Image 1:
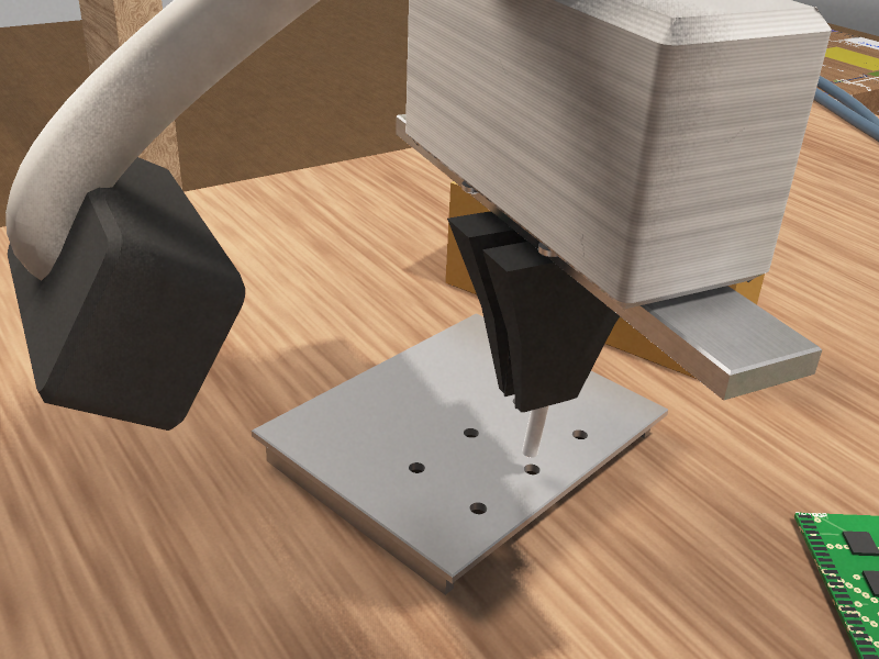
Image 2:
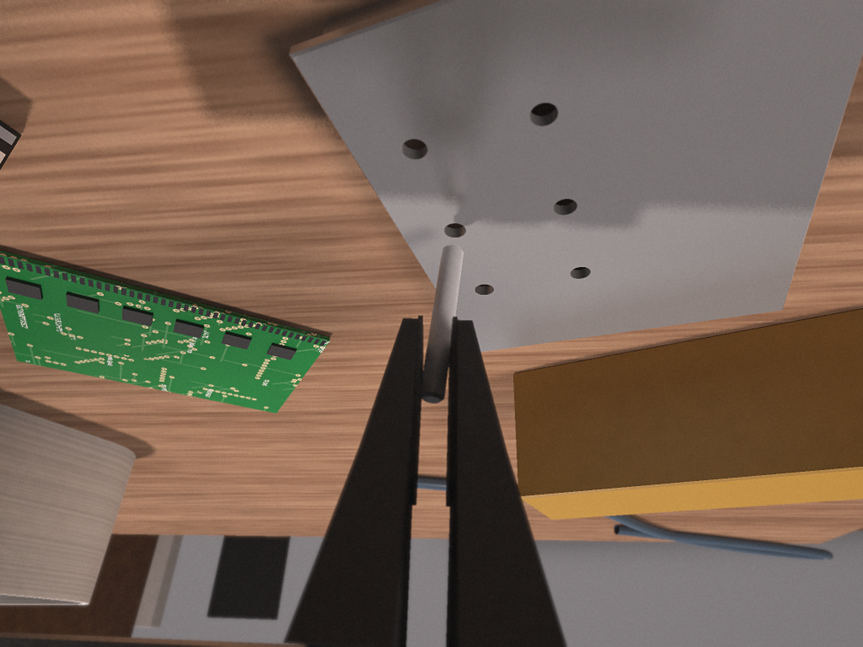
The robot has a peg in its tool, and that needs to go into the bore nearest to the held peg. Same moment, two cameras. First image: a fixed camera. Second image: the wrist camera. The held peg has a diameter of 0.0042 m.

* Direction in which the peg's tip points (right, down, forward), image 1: [-0.11, 0.81, 0.58]
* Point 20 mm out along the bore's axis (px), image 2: (453, 314)
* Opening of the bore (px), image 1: (532, 469)
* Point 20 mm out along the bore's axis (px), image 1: (539, 409)
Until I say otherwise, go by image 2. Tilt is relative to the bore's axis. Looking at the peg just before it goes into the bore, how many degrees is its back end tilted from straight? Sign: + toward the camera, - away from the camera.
-2°
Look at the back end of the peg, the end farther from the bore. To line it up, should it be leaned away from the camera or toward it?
Toward it
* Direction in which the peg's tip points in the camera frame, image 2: [0.13, -0.87, 0.48]
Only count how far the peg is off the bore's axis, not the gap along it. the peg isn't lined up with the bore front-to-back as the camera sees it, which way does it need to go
back, away from the camera
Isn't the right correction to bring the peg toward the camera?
No
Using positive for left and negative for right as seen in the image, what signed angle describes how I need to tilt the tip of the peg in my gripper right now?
6°
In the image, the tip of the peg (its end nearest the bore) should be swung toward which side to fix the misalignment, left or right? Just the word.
left
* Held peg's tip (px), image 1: (529, 453)
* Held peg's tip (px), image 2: (452, 249)
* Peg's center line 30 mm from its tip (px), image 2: (432, 393)
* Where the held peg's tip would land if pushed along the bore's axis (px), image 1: (527, 471)
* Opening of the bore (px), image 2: (455, 230)
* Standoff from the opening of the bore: 6.3 mm
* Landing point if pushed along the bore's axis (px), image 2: (453, 224)
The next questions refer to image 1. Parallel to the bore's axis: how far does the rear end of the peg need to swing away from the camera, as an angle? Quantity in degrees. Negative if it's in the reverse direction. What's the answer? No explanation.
4
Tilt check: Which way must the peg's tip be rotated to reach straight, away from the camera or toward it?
The tip must be rotated 4° toward the camera.
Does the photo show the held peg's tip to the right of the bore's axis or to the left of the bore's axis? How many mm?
Left, 1.2 mm
